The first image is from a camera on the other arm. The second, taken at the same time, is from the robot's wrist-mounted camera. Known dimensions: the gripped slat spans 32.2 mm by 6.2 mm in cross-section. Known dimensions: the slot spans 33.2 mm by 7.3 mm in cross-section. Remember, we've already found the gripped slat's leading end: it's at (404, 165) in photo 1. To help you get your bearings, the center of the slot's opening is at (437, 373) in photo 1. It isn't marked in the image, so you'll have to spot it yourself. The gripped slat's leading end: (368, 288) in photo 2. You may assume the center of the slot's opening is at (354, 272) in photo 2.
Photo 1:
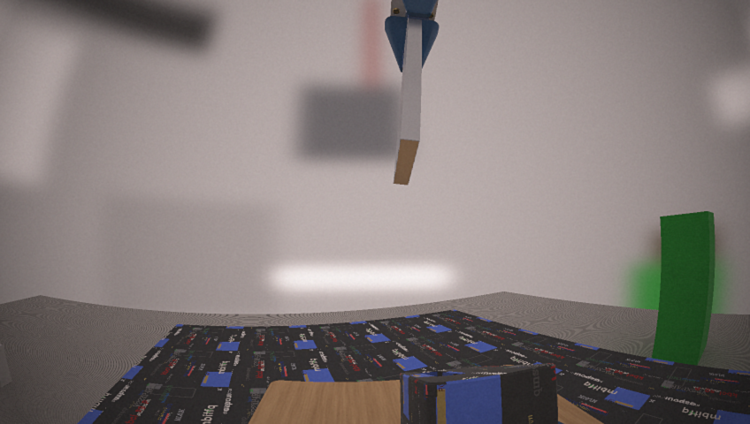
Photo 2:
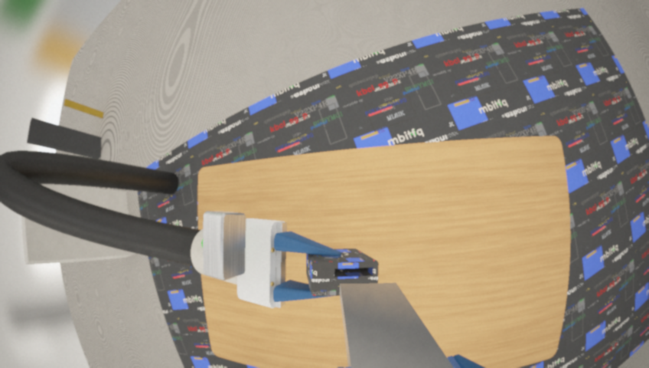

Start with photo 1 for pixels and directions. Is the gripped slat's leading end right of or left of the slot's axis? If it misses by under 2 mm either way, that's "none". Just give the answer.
Left
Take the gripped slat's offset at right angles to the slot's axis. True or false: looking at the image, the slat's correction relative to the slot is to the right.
True
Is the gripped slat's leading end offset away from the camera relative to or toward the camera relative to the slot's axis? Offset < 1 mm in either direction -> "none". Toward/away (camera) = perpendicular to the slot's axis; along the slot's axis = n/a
Toward
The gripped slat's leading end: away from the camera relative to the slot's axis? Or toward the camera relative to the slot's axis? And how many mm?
Toward, 10.9 mm
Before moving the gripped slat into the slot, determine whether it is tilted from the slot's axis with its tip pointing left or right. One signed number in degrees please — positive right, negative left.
-8
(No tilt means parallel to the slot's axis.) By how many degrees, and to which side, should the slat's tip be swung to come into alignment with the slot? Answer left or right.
8 degrees, right
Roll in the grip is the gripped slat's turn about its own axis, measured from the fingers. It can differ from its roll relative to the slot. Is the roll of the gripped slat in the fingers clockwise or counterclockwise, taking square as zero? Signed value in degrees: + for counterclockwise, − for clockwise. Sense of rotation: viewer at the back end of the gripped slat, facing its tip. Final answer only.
0
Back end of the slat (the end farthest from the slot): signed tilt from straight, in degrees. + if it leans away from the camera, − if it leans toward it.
-6°
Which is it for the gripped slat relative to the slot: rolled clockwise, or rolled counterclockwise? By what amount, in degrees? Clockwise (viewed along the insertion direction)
0°
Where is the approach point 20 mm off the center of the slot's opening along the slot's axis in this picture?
(434, 312)
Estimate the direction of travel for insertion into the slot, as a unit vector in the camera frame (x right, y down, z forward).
[0.01, 0.88, -0.48]
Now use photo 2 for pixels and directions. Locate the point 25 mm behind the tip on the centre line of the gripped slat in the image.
(375, 308)
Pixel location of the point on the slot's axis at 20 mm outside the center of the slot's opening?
(360, 278)
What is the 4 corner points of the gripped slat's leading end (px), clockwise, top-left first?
(339, 283), (395, 282), (394, 292), (339, 293)
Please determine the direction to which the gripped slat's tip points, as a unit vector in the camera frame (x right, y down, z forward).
[0.01, -0.01, 1.00]
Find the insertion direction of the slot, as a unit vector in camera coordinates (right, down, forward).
[-0.13, 0.10, 0.99]
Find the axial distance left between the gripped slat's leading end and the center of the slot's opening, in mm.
70.8 mm
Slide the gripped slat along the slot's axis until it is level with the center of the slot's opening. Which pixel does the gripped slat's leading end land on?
(343, 263)
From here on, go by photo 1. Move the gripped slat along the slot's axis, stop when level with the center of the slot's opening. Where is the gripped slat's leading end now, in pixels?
(417, 376)
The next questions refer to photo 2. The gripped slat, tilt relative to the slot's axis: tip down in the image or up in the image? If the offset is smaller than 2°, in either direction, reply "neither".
Up
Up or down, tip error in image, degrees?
Up 6°
